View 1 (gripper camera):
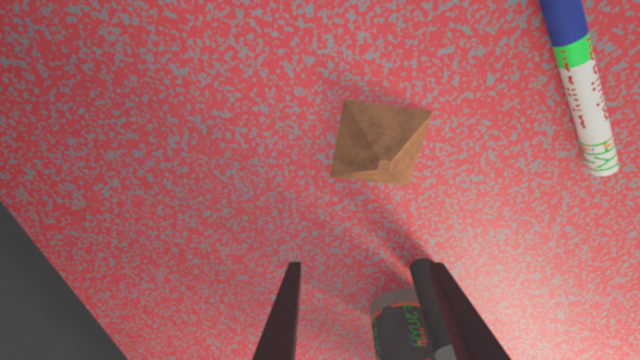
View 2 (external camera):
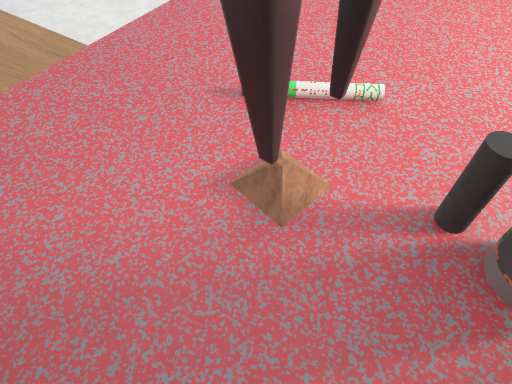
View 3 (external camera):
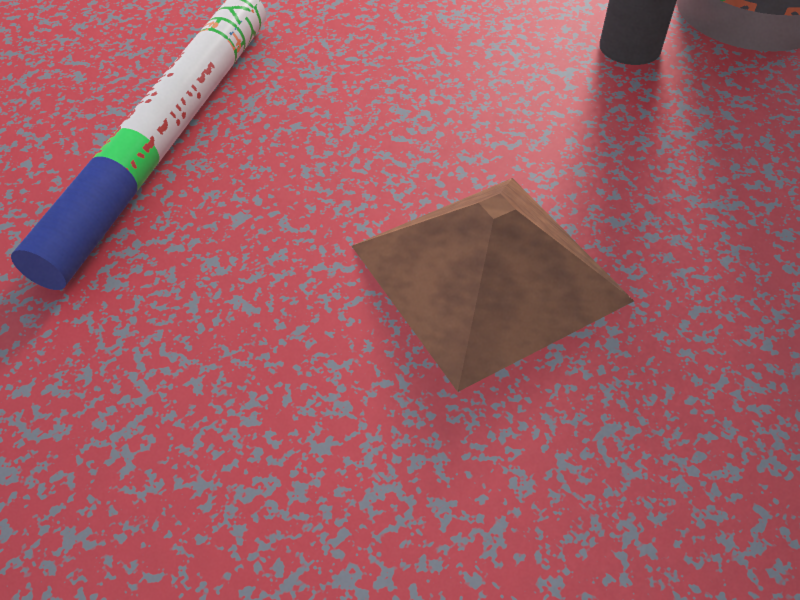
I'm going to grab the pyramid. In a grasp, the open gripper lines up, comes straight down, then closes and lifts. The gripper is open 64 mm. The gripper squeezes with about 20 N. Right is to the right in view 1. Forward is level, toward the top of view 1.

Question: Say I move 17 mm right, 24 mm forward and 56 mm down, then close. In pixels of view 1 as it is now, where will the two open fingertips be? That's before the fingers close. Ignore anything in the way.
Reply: (333, 169) and (438, 169)

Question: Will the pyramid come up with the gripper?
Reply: No.

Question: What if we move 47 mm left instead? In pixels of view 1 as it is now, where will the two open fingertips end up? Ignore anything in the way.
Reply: (208, 265) and (335, 265)

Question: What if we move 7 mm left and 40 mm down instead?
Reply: (293, 216) and (399, 216)

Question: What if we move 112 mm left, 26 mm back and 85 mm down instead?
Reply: (166, 204) and (247, 204)

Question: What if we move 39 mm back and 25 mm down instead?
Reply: (305, 279) and (406, 279)
